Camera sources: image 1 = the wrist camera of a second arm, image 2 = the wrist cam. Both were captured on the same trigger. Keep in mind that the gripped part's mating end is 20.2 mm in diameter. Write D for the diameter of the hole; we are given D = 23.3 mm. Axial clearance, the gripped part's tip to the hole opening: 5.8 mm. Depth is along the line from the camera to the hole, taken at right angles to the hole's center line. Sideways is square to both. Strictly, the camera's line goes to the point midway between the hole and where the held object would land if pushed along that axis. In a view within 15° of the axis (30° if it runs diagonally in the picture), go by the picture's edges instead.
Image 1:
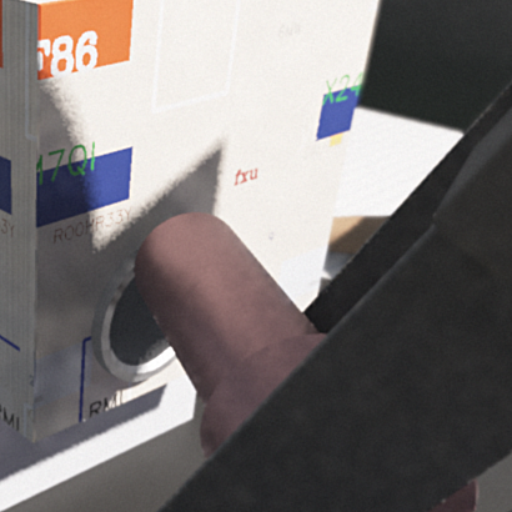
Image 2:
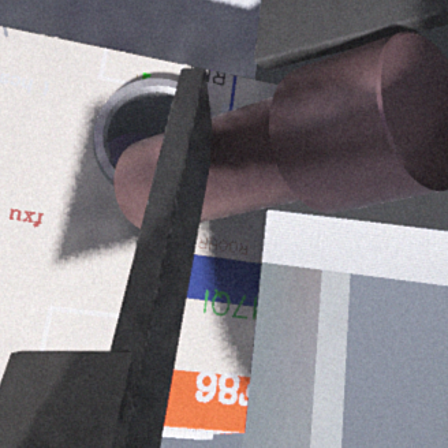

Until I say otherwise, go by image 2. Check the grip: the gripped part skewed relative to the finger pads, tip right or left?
Left

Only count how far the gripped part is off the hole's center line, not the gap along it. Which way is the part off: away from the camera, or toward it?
toward

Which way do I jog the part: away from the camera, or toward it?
away

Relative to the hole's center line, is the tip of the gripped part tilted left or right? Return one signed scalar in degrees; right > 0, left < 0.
-26

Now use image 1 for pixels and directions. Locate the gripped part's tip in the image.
(186, 263)

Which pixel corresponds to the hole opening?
(157, 314)

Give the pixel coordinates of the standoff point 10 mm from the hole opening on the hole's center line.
(194, 334)

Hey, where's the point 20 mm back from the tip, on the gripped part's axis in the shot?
(222, 315)

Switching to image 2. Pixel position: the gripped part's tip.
(152, 184)

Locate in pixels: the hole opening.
(159, 137)

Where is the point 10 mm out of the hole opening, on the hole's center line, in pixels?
(167, 123)

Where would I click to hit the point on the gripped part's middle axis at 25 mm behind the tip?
(230, 163)

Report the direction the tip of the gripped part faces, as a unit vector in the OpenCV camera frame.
[-0.76, 0.28, 0.59]

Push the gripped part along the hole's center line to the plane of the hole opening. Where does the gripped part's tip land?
(148, 191)

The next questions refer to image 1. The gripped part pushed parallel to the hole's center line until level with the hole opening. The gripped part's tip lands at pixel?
(164, 253)
